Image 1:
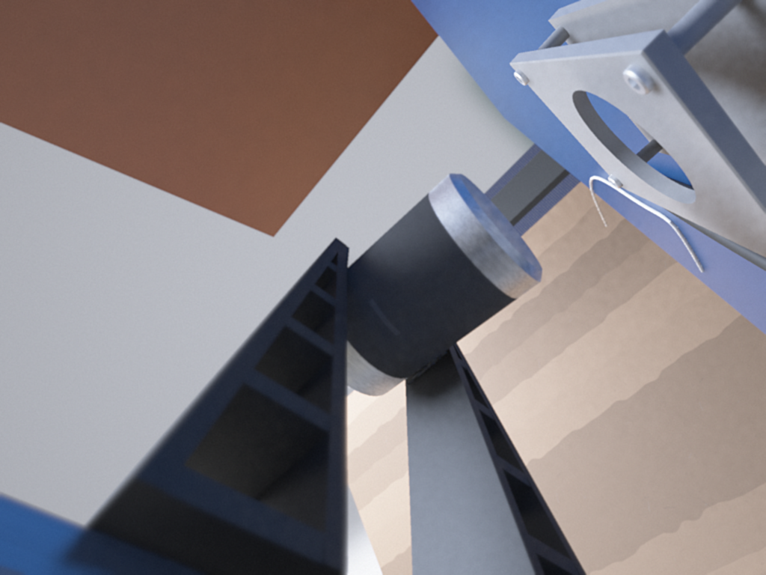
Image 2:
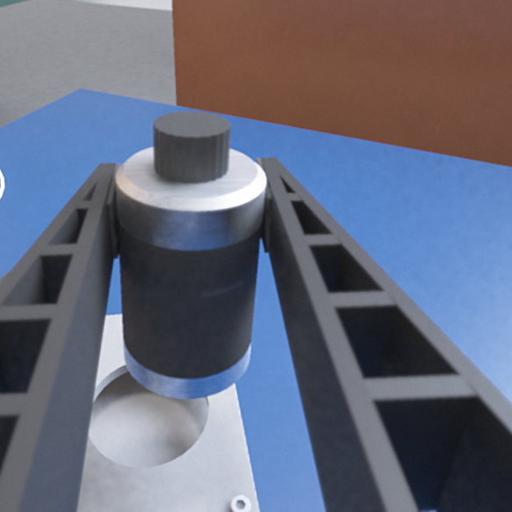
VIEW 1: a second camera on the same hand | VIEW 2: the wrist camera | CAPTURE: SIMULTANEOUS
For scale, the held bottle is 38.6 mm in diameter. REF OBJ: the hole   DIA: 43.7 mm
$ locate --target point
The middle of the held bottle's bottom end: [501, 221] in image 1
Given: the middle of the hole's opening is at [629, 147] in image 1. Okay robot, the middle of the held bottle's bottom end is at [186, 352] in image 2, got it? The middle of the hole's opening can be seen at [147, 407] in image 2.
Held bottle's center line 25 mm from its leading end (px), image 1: [433, 277]
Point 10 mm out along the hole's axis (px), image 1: [599, 175]
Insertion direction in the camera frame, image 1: [0.66, -0.67, -0.33]
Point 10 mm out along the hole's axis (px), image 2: [145, 388]
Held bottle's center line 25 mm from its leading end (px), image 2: [188, 286]
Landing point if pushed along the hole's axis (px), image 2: [190, 428]
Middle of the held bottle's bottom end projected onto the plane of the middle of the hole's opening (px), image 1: [614, 113]
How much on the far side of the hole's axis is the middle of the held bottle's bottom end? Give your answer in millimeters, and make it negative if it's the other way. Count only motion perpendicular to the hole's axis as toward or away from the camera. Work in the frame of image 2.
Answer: -10.1
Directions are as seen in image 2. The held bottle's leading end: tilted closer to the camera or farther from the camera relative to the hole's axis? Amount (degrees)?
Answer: 4° closer
